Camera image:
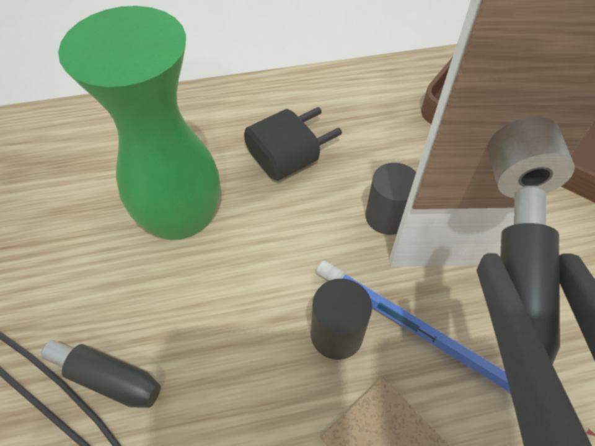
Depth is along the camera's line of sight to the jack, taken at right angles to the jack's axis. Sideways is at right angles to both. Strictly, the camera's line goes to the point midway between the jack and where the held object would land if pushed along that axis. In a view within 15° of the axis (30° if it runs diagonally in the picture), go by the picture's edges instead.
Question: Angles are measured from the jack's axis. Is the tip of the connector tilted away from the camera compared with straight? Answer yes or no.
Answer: no

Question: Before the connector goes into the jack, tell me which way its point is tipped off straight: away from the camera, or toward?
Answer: Toward

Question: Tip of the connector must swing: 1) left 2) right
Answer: 1

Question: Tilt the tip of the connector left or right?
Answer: Left

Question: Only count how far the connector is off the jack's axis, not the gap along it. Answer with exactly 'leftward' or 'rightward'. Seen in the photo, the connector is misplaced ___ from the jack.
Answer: leftward

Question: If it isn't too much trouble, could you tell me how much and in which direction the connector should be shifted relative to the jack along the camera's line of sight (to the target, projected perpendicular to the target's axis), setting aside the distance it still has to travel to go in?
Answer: 9 mm away from the camera

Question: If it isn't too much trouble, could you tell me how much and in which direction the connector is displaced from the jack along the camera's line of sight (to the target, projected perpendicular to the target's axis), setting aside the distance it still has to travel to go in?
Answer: 9 mm toward the camera

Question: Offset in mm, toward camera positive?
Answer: 9 mm
